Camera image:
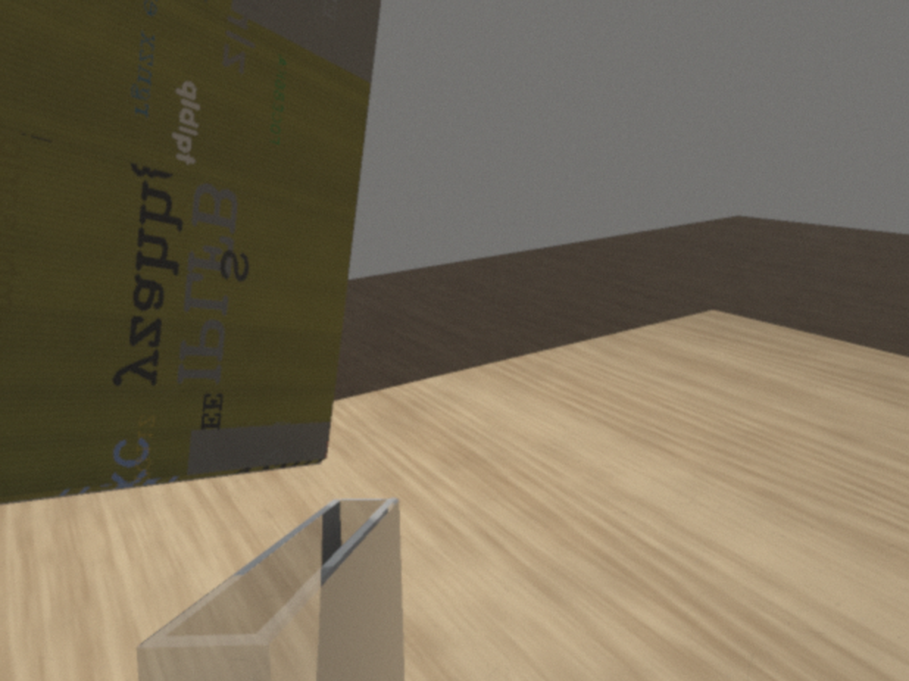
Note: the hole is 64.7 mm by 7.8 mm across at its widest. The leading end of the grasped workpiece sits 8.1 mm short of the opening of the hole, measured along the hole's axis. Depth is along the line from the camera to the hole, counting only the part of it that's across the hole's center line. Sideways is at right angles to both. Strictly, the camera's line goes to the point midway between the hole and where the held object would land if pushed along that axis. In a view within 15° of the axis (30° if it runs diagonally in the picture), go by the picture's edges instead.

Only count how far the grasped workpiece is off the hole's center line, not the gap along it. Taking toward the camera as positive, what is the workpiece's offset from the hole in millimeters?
-12 mm
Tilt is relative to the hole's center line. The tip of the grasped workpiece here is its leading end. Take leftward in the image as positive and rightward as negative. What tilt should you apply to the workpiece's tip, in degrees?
-8°
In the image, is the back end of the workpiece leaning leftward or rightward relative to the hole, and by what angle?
Rightward, 8°
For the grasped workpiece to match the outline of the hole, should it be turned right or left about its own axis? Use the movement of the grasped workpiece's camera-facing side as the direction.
right
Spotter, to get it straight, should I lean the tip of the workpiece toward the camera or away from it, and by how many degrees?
Toward the camera, 5°
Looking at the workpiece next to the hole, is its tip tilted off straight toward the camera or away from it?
Its tip is tilted off away from the camera.
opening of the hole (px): [310, 546]
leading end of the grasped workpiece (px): [132, 481]
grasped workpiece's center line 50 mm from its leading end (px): [166, 81]
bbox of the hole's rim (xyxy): [164, 499, 387, 636]
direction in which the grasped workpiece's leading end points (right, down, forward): [-0.16, 0.98, 0.14]
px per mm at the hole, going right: 8.3
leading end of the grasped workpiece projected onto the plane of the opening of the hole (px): [136, 542]
